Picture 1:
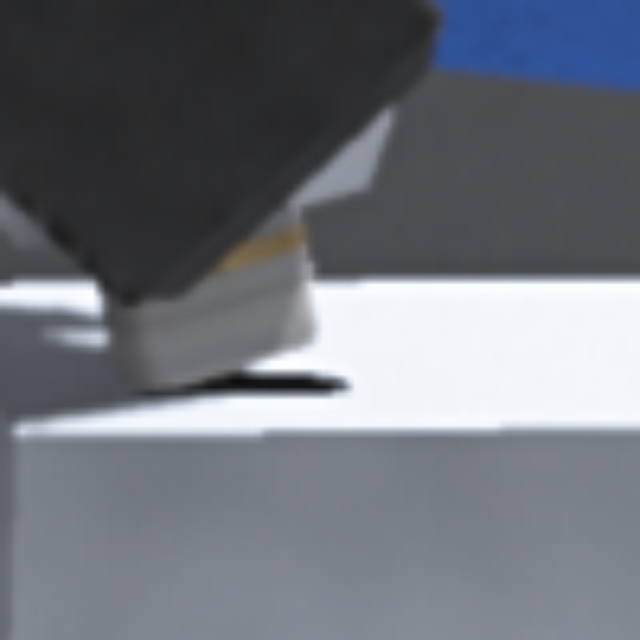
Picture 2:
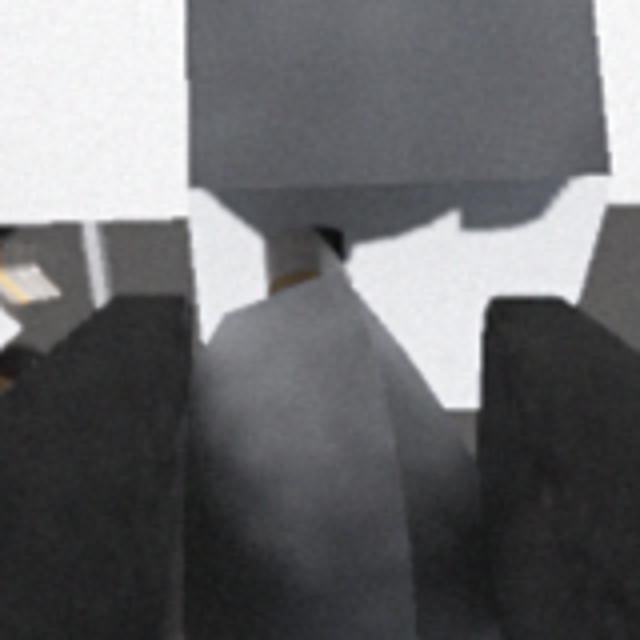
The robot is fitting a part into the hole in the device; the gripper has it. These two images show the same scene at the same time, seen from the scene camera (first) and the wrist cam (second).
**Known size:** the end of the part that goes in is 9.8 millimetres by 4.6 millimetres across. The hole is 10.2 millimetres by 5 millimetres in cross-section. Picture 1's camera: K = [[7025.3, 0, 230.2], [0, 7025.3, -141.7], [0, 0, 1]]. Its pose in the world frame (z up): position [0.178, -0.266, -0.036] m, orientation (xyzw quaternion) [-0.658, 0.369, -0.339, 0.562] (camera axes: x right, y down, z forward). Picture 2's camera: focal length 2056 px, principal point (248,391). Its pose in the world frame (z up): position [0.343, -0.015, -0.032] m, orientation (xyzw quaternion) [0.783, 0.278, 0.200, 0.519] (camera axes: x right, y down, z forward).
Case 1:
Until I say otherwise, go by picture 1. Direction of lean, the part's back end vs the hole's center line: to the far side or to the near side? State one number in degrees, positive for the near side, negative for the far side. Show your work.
If it were straight, the part would be seen about 78° from end-on
It's seen about 80° from end-on
Its back end leans 80 - 78 = 2° to the far side, so its tip points to the near side
Answer: -2
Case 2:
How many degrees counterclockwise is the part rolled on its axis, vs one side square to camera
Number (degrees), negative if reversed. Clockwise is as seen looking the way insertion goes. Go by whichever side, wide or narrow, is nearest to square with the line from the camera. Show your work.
Across its tip, its midline runs from (133,390) to (303,338)
Square to the camera, that would run from (113,382) to (324,345)
So it's rolled about 34° counterclockwise
Answer: 34
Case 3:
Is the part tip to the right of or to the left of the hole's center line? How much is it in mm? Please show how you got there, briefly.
Tip at (218,363), hole at (236,384)
Gap along the axis ≈ 1.0 mm
Pushed straight in, it lands at (218,386)
Its miss has a component of 17.8 px left
Scale that way ≈ 22.97 px/mm
Offset = 17.8 / 22.97 = 0.8 mm
Answer: left, 0.8 mm
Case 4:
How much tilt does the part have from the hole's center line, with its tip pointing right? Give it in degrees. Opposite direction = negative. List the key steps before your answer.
Tip at (218,363)
10 mm back along its center line: (178,139)
If it were straight, that would be at (226,137)
The difference has a component of 47.3 px left
At about 23.09 px/mm, that's 47.3 / 23.09 = 2.0 mm
Its back end leans asin(2.0 / 10) = 12° that way, so its tip points right
Answer: 12
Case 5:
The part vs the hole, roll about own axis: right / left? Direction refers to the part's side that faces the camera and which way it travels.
right
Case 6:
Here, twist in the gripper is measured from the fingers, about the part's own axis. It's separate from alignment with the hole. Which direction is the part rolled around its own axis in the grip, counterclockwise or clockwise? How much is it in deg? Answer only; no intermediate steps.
counterclockwise, 27°
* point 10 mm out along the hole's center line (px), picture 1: (243,158)
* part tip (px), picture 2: (307,262)
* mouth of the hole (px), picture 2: (311,255)
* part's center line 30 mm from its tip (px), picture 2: (355,612)
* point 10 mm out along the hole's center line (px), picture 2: (315,375)
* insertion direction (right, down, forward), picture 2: [-0.02, -0.92, 0.38]
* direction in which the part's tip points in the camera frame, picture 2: [-0.09, -0.83, 0.55]
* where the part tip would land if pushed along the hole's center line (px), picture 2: (307,250)
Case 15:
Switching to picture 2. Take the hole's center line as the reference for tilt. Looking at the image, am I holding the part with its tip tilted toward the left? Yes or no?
Yes
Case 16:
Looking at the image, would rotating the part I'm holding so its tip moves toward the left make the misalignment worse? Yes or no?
Yes
